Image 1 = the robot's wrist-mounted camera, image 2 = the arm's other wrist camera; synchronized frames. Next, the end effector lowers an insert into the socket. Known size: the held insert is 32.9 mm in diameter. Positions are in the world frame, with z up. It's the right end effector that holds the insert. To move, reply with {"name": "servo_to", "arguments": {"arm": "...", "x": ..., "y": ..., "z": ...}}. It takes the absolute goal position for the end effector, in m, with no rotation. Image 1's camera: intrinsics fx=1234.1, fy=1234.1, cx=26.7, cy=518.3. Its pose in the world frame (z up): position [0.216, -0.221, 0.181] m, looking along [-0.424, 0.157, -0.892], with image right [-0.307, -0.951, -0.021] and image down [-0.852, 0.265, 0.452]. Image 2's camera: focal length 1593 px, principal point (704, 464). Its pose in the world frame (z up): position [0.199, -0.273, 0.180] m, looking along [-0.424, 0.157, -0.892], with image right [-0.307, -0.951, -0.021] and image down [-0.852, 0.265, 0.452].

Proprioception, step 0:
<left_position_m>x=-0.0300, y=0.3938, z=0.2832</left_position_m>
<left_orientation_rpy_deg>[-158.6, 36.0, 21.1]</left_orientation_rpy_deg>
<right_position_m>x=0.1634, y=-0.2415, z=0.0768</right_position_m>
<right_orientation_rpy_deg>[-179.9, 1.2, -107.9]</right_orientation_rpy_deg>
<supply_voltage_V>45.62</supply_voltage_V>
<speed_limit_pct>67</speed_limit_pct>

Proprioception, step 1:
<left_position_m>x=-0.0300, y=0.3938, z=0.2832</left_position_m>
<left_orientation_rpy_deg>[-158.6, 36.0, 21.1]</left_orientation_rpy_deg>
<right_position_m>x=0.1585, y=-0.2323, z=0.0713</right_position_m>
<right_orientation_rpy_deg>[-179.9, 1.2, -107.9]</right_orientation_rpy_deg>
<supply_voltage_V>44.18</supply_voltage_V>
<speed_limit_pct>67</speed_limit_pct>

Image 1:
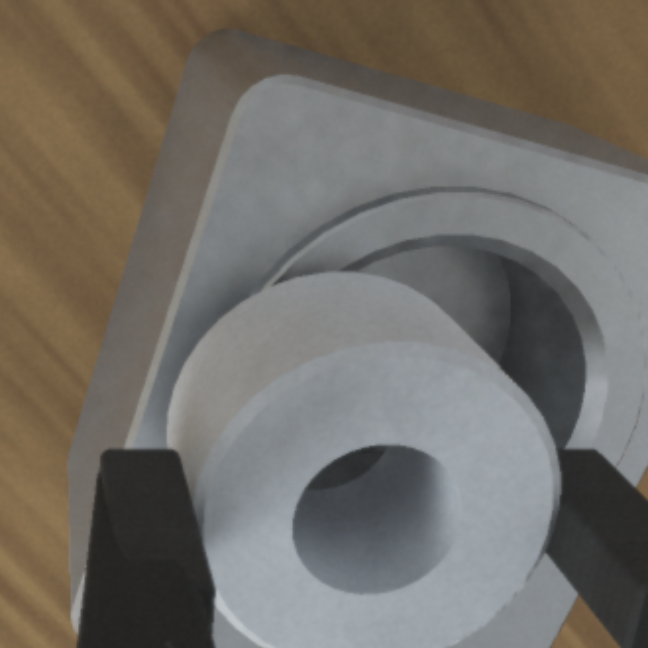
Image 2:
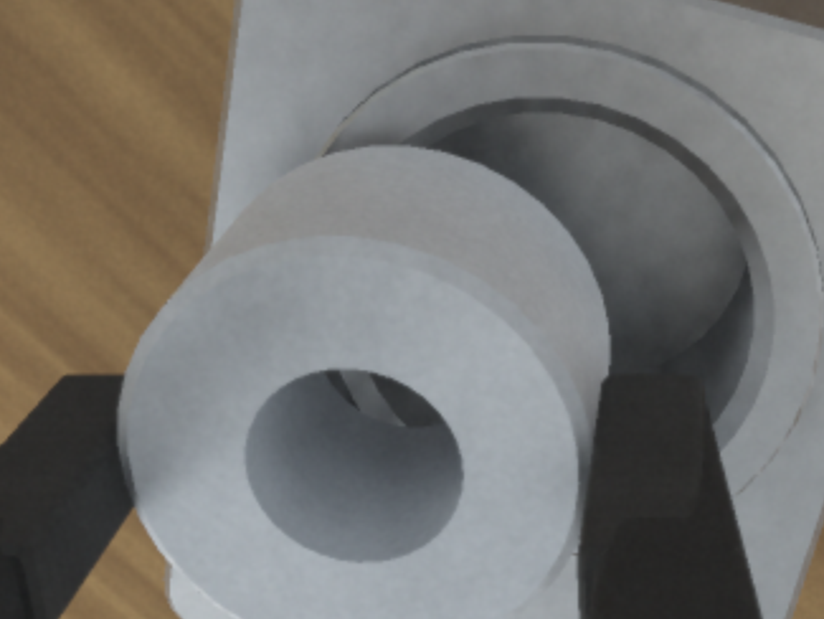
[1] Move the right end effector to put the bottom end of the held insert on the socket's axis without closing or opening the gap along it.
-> {"name": "servo_to", "arguments": {"arm": "right", "x": 0.1562, "y": -0.2436, "z": 0.0713}}
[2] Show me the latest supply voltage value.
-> 44.18 V
